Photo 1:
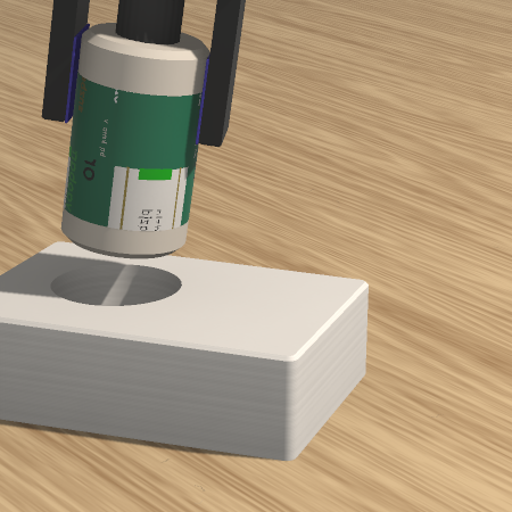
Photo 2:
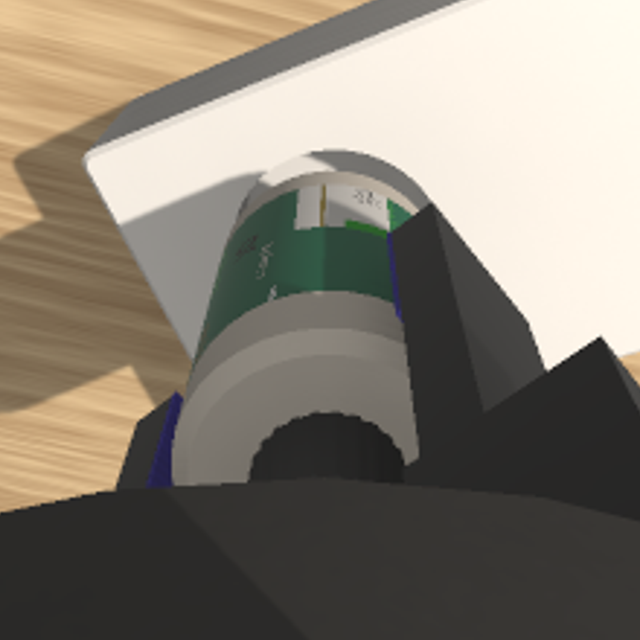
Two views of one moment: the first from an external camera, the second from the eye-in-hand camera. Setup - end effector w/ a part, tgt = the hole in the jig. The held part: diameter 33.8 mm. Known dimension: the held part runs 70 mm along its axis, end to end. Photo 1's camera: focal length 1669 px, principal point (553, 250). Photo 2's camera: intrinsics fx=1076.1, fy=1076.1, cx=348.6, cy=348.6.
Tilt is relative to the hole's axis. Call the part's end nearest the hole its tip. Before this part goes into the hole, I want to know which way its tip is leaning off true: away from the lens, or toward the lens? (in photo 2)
Away from the lens

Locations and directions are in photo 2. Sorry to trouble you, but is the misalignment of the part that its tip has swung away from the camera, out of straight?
Yes

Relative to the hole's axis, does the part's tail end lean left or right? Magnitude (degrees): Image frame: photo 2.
5 degrees right

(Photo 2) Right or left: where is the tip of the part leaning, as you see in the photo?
left

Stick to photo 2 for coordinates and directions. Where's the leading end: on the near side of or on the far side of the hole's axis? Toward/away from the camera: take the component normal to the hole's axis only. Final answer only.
Near side
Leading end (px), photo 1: (123, 240)
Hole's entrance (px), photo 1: (116, 284)
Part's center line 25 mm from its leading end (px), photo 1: (133, 154)
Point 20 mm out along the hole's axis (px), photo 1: (115, 215)
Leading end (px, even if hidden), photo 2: (331, 273)
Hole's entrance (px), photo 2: (338, 252)
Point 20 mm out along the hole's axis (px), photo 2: (325, 309)
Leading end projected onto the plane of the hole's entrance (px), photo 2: (339, 239)
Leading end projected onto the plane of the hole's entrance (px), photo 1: (123, 282)

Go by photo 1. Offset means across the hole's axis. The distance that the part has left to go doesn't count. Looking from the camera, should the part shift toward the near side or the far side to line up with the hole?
Near side

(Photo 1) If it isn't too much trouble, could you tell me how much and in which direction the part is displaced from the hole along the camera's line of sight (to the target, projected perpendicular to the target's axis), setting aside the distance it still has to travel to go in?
1 mm away from the camera
